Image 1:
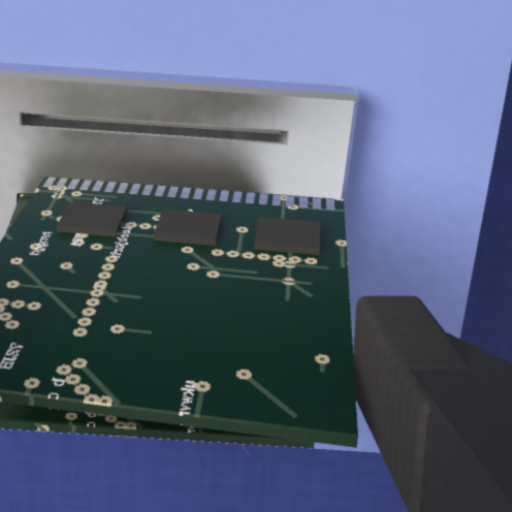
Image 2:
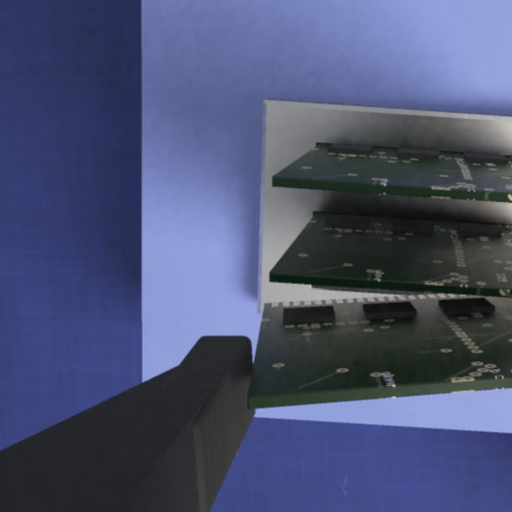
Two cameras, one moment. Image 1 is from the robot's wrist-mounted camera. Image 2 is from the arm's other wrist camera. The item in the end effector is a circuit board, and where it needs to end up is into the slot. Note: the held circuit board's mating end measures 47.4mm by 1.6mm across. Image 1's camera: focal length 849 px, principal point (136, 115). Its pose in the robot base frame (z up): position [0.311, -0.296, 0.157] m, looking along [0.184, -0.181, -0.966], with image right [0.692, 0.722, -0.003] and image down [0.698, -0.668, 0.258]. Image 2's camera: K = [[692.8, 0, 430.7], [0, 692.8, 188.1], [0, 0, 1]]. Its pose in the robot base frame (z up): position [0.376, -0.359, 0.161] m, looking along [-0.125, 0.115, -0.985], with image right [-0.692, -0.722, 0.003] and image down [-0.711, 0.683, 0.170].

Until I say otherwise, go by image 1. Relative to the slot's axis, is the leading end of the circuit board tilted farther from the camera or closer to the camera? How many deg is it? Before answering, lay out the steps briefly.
Leading end at (189, 191)
50 mm back along its center line: (123, 403)
If it were straight, that would be at (218, 361)
The difference has a component of 38.3 px farther from the camera
At about 8.61 px/mm, that's 38.3 / 8.61 = 4.4 mm
Its rear end leans asin(4.4 / 50) = 5° that way, so its leading end points closer to the camera
So: 5° closer

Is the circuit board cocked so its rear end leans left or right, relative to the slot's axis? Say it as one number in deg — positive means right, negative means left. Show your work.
Leading end at (189, 191)
50 mm back along its center line: (123, 403)
If it were straight, that would be at (218, 361)
The difference has a component of 99.3 px left
At about 9.72 px/mm, that's 99.3 / 9.72 = 10.2 mm
Its rear end leans asin(10.2 / 50) = 12° that way, so its leading end points right
So: -12

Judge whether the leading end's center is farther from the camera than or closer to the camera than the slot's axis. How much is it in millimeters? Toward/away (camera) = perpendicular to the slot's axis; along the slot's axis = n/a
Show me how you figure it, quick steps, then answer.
Image 1: leading end at (189, 191), slot at (154, 128)
Image 2: leading end at (388, 300), slot at (416, 290)
Let g be the gap along the axis, d the offset away from image 1's camera, and s the offset to the right in image 1
s ≈ 4.7 mm
In image 1 it looks 10.3 mm out along the axis: 0.27 g + 0.96 d - 0.05 s = 10.3
In image 2 it looks 2.2 mm out along the axis: 0.31 g - 0.94 d + 0.17 s = 2.2
Solving: g = 20.4 mm, d = 5.2 mm
So: 5.2 mm farther

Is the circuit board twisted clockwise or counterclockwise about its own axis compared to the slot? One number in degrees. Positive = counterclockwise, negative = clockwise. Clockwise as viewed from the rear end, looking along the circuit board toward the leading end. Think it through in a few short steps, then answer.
Across its leading end, its midline runs from (48, 180) to (340, 203)
Matched to the slot, that would run from (48, 171) to (339, 212)
So it's rolled about 4° counterclockwise
So: 4
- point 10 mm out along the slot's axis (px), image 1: (155, 144)
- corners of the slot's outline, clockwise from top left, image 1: (21, 113), (287, 131), (286, 143), (20, 125)
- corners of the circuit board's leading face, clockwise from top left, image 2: (267, 302), (501, 290), (501, 298), (267, 310)
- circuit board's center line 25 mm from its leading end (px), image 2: (409, 333)
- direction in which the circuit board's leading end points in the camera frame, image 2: [-0.19, -0.05, 0.98]
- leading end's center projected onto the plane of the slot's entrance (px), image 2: (393, 270)
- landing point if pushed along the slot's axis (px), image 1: (183, 152)

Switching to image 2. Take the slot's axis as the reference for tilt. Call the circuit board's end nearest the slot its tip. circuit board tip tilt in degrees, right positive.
-10

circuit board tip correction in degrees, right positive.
10
